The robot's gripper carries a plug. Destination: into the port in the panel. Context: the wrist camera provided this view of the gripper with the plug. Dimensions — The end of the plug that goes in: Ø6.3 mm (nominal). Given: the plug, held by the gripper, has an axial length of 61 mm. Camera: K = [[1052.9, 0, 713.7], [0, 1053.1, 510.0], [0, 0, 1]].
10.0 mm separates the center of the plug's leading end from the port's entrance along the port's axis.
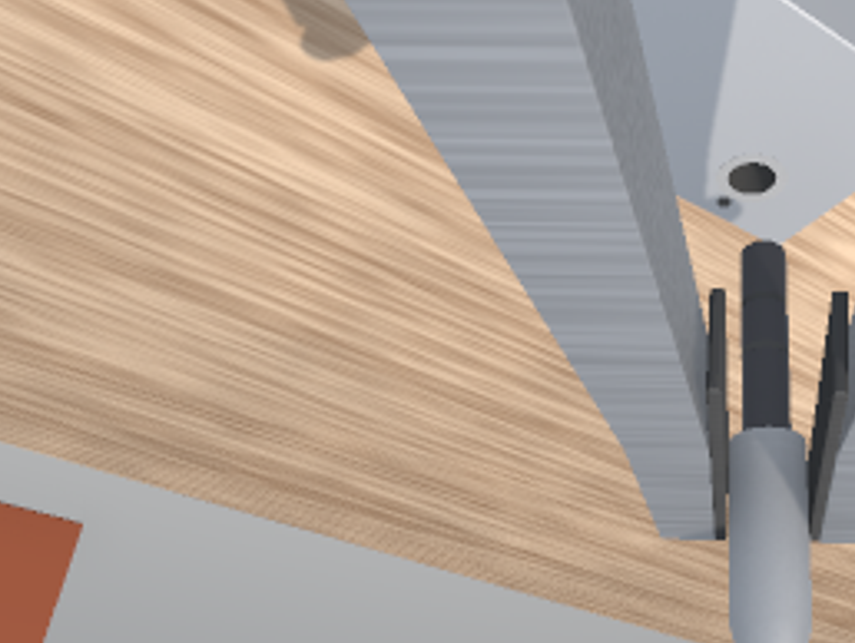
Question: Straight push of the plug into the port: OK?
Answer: No. Move the plug 1.3 mm to the left and 2.7 mm nearer to the camera. Then push it straight in.
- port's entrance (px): (752, 178)
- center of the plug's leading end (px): (763, 249)
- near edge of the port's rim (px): (751, 162)
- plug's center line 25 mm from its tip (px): (766, 409)
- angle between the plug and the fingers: 90 degrees
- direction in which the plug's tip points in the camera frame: [0.00, -0.93, 0.37]
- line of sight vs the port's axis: 51 degrees
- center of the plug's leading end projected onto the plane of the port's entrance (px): (761, 190)
